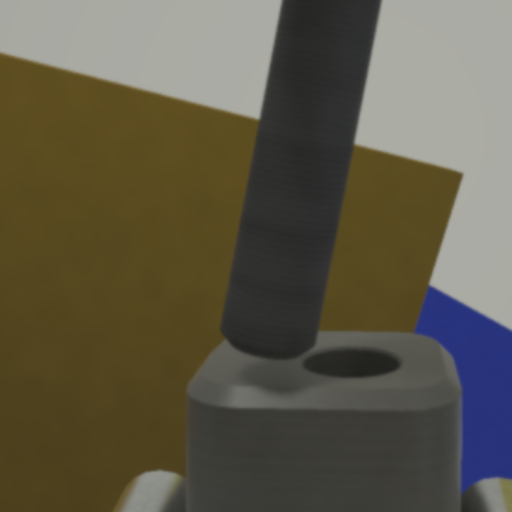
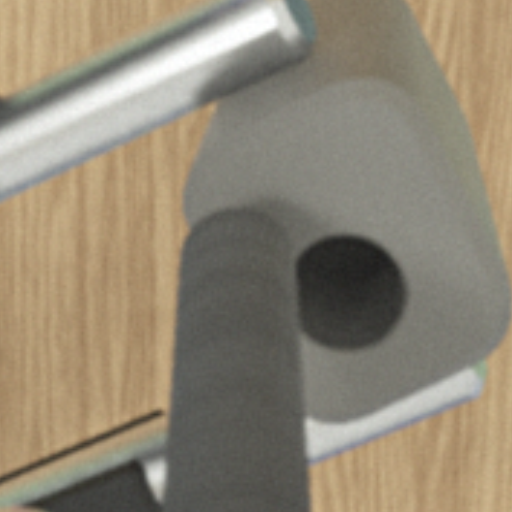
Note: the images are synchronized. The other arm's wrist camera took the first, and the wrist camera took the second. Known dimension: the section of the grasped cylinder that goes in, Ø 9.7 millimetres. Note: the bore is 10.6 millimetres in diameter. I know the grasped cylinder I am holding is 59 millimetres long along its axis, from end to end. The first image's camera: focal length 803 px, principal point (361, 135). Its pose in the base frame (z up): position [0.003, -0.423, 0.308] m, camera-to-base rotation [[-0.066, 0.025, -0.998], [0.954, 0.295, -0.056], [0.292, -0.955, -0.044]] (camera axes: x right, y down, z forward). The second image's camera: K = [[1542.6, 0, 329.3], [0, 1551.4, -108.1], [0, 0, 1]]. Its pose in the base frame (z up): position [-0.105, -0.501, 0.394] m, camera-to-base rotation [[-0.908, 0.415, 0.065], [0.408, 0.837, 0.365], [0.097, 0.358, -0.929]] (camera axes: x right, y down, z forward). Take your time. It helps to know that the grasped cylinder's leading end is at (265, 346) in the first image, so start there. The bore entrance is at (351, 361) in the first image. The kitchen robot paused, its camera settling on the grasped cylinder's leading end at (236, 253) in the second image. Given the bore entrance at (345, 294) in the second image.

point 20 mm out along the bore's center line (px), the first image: (353, 176)
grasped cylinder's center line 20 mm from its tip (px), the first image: (303, 151)
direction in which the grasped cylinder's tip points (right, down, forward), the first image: [-0.19, 0.98, 0.03]
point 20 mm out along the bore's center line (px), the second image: (341, 391)
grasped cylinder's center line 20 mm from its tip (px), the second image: (236, 387)
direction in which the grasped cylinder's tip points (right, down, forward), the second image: [-0.06, -0.26, 0.96]
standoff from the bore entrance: 3 mm
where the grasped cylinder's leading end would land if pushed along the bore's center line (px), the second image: (239, 240)
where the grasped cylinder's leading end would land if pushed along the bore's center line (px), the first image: (265, 378)
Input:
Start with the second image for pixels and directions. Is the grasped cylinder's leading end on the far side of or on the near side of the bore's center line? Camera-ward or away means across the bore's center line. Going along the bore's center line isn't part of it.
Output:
near side
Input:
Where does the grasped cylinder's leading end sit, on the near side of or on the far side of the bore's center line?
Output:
near side
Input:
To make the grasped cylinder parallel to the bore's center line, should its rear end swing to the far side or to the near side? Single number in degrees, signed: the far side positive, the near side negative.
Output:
-9
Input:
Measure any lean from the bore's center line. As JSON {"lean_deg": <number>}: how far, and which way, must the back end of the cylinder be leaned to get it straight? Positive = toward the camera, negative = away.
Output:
{"lean_deg": 9}
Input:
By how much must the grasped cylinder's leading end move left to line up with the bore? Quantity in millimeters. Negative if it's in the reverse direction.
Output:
-10
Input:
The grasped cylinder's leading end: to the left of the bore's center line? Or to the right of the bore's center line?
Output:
left
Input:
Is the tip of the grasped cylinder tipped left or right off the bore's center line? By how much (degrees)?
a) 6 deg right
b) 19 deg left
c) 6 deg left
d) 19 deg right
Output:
c
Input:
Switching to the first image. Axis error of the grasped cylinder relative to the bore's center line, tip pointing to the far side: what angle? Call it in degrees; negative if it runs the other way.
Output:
1
